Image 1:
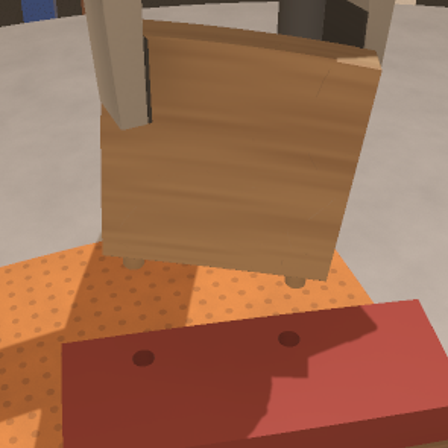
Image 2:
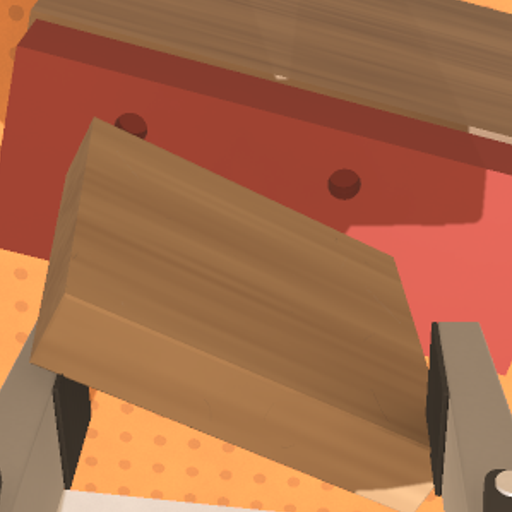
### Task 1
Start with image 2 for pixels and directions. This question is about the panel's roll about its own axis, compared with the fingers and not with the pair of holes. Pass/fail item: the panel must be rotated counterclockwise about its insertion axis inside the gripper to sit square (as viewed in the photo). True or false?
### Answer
True
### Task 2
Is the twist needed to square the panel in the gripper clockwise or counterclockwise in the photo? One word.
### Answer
counterclockwise
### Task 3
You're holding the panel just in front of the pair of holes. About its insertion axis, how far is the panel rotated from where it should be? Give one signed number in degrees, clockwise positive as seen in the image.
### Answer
+14°
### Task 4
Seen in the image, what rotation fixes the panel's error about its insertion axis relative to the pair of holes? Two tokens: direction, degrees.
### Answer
anticlockwise 14
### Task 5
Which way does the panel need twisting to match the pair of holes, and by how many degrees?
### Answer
Counterclockwise, 14°
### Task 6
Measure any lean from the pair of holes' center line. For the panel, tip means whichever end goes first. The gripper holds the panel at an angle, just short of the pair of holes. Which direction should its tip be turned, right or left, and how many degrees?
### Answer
Right, 6 degrees
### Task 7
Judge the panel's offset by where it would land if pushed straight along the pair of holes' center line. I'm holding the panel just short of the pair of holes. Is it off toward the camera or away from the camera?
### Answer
It's off toward the camera.
